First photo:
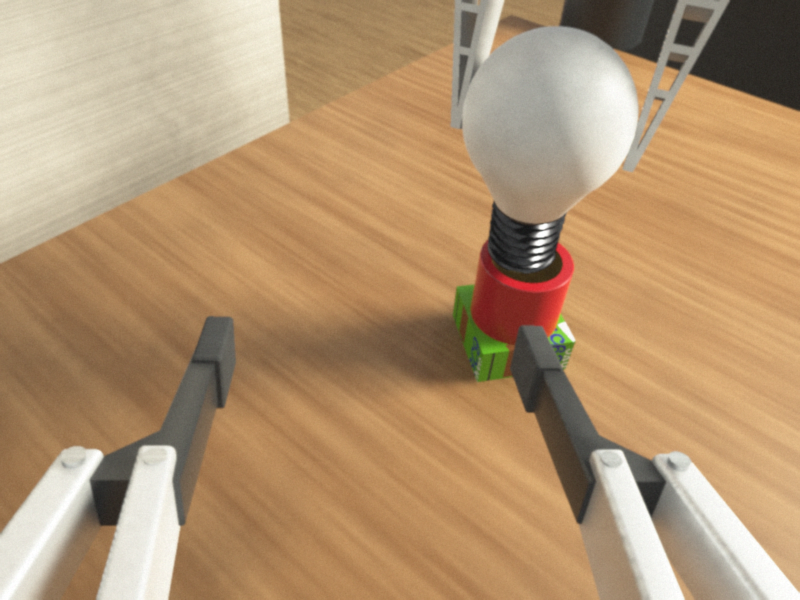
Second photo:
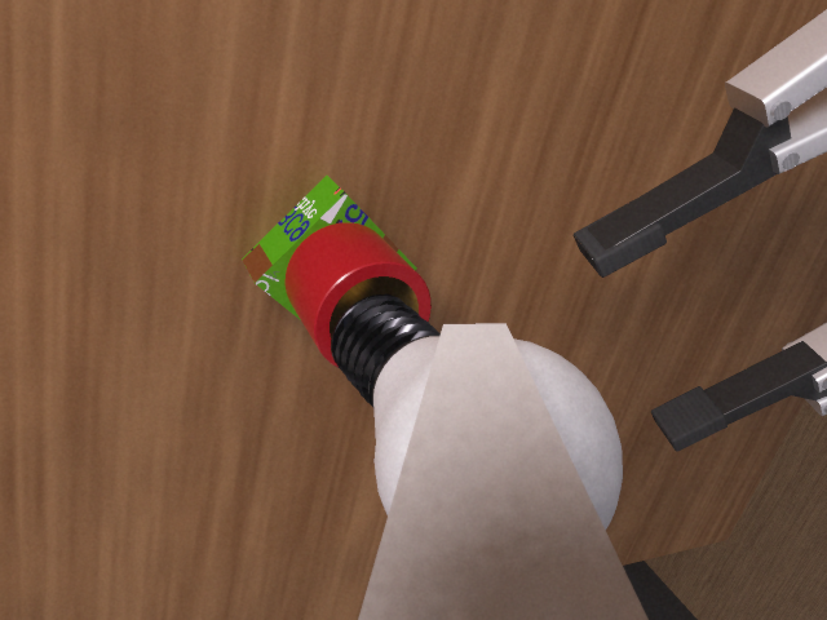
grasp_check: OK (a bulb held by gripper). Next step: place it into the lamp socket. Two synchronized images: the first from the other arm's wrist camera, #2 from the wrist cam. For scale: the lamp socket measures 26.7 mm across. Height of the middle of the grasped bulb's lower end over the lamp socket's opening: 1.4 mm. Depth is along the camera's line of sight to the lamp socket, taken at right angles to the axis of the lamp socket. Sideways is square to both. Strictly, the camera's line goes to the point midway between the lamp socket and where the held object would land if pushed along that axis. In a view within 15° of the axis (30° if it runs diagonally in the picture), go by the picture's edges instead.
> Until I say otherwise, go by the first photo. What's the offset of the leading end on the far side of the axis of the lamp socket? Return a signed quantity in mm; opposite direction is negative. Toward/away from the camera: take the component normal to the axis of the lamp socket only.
3
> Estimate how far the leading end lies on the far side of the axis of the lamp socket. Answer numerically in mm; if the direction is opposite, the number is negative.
3
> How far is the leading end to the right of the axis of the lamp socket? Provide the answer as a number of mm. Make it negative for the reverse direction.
-3
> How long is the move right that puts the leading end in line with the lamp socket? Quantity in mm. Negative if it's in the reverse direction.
3
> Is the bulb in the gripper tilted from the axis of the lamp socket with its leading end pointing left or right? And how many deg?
Right, 1°
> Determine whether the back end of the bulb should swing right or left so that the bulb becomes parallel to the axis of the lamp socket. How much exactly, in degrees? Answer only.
Right, 1°
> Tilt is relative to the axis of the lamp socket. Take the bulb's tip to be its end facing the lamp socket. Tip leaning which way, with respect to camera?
Away from the camera.
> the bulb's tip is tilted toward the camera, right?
no
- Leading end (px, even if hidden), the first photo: [520, 249]
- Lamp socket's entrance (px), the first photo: [526, 258]
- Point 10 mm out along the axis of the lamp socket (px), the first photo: [531, 237]
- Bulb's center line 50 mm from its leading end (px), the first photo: [543, 138]
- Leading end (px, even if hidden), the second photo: [370, 334]
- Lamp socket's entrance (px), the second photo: [375, 319]
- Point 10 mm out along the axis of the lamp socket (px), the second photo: [389, 337]
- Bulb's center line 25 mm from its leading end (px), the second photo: [417, 380]
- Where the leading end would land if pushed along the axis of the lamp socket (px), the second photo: [368, 331]
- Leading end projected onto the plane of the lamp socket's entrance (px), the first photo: [520, 252]
